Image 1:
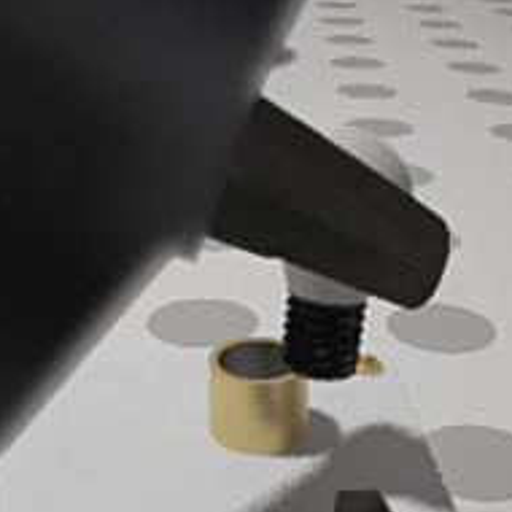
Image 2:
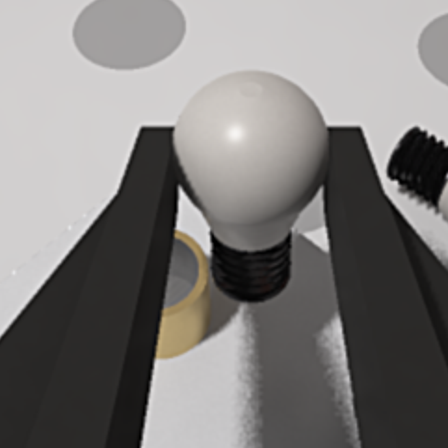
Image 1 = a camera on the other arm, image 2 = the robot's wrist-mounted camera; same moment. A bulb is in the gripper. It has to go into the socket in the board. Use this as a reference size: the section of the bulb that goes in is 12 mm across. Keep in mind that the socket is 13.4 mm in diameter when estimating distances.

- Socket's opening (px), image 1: [258, 359]
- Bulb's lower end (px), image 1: [318, 366]
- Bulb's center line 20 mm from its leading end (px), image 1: [335, 236]
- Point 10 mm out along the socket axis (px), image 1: [259, 302]
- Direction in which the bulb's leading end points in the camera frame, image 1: [-0.06, 0.89, 0.44]
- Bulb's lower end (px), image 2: [250, 273]
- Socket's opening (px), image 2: [156, 271]
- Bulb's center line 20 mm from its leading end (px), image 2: [250, 177]
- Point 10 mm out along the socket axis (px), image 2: [151, 234]
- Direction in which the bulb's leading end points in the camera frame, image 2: [0.00, 0.78, 0.63]
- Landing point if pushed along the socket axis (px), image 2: [251, 293]
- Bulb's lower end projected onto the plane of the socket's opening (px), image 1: [316, 399]
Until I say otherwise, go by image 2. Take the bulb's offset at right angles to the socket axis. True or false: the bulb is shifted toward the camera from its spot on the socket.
True
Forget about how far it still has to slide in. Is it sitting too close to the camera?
Yes
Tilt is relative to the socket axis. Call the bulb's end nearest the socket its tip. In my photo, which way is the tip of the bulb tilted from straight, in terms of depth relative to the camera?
Toward the camera
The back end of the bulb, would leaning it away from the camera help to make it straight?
No
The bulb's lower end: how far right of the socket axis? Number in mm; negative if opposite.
14.2
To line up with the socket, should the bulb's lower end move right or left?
Left
